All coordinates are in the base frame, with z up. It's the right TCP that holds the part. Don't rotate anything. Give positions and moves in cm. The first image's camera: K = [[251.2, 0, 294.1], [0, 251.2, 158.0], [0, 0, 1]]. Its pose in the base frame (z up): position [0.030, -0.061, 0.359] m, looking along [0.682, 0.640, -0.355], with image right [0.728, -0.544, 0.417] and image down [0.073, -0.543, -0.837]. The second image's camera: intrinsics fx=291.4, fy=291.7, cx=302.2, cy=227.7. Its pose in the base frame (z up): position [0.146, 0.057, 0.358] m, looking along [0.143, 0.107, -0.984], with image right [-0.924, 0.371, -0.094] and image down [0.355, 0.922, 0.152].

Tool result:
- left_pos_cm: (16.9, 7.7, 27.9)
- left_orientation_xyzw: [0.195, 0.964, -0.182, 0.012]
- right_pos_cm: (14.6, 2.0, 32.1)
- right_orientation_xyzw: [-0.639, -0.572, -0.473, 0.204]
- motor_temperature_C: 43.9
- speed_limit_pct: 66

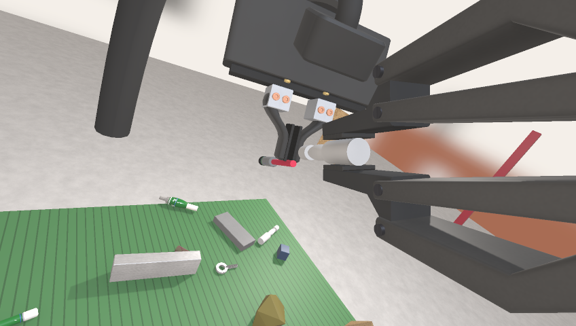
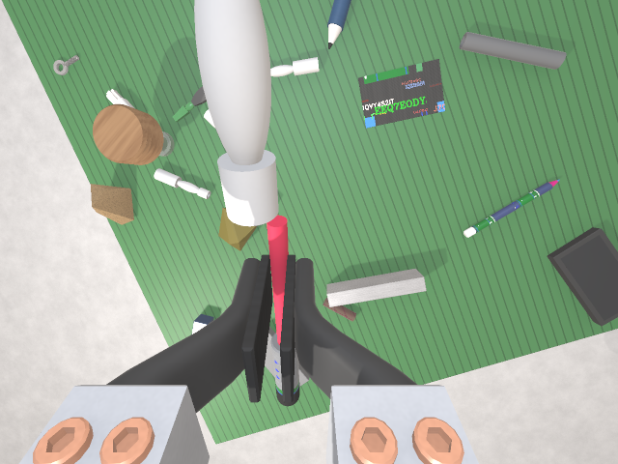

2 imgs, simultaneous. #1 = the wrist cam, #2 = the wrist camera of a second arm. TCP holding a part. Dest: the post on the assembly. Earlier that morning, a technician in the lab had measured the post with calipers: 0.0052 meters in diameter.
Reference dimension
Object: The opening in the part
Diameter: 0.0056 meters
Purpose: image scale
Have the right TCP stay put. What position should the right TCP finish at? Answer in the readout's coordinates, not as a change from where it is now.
(14.6, 2.0, 32.1)
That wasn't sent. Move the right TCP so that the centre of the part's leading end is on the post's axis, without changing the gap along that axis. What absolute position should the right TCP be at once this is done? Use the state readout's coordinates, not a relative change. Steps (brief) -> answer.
Now at (14.6, 2.0, 32.1)
Move by (-0.4, -0.3, -0.9)
x: 14.6 - 0.4 = 14.2
y: 2.0 - 0.3 = 1.7
z: 32.1 - 0.9 = 31.2
So: (14.2, 1.7, 31.2)
